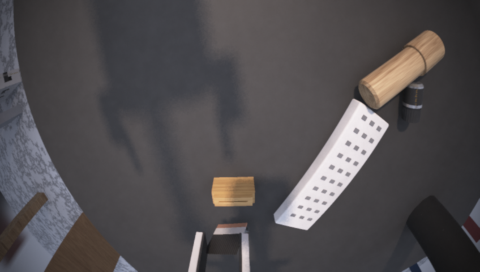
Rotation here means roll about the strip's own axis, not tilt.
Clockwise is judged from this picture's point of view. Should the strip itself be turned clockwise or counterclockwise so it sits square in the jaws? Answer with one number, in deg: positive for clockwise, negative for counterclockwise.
20
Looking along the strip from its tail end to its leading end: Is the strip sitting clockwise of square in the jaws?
No
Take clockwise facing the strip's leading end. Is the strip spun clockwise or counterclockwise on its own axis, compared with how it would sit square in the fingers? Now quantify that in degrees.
Clockwise, 20°
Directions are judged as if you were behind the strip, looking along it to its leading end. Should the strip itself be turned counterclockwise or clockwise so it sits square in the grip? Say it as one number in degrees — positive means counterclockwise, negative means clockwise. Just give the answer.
-20
